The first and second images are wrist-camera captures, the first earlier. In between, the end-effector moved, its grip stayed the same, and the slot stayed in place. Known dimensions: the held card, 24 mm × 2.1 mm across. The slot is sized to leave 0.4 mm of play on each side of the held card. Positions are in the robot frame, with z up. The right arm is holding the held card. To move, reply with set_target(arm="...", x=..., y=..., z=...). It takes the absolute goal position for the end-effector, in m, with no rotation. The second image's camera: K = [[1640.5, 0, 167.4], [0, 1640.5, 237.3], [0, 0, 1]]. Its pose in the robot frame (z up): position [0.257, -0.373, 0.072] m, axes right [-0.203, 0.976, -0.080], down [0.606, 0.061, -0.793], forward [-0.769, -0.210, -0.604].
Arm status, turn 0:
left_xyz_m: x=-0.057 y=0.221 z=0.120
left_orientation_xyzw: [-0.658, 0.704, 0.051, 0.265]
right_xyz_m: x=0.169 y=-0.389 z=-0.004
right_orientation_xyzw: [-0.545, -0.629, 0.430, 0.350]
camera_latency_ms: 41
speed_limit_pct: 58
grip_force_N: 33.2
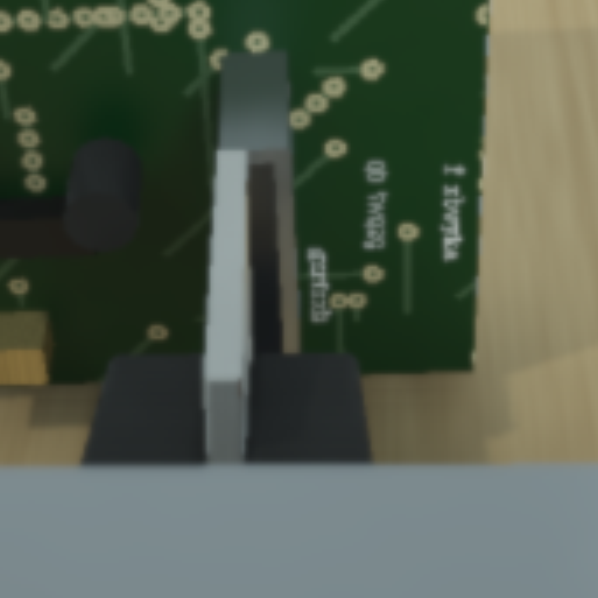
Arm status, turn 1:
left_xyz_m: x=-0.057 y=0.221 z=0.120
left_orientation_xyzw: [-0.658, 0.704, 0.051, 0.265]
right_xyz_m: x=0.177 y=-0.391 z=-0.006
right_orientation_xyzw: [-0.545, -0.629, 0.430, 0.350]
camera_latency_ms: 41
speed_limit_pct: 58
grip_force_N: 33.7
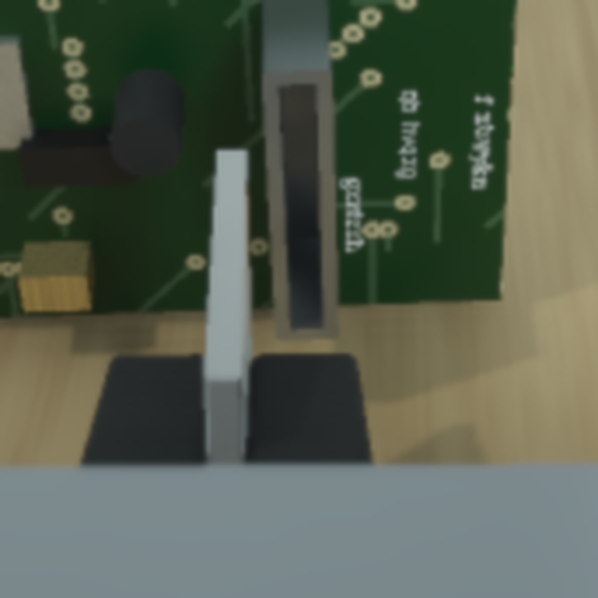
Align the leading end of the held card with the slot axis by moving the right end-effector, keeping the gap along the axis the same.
set_target(arm="right", x=0.176, y=-0.386, z=-0.007)

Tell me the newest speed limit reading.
58%

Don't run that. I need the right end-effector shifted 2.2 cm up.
set_target(arm="right", x=0.177, y=-0.391, z=0.016)
